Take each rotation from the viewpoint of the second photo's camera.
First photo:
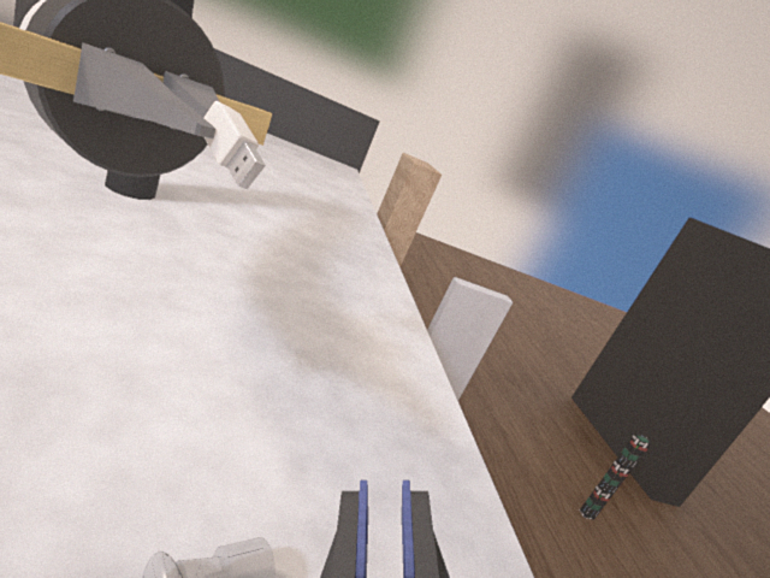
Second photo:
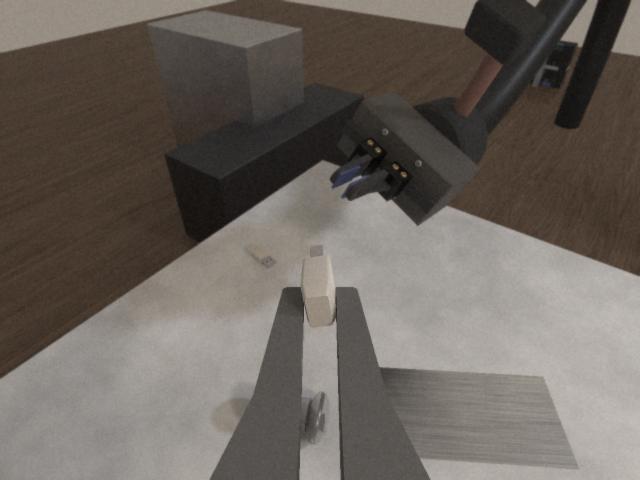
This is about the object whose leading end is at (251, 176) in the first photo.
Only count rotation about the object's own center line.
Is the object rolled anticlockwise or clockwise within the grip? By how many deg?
Anticlockwise, 9.3 deg
